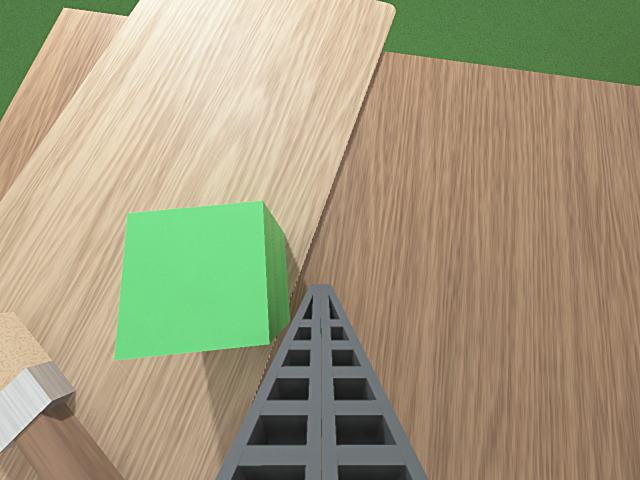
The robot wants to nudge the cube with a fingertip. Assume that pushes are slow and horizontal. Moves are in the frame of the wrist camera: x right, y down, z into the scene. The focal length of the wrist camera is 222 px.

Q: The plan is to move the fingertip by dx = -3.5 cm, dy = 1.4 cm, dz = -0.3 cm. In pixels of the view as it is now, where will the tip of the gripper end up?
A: (250, 322)

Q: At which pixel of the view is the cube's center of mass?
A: (224, 277)

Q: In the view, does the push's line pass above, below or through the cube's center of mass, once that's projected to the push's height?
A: Below it

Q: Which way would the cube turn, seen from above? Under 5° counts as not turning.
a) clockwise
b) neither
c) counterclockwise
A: a

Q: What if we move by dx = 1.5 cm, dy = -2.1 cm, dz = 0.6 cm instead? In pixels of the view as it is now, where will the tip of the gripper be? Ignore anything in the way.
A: (348, 251)

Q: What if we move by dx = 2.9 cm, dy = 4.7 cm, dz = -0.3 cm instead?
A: (379, 389)

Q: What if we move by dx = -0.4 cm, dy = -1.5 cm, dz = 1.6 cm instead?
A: (314, 261)

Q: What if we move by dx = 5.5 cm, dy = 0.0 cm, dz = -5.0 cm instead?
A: (513, 336)
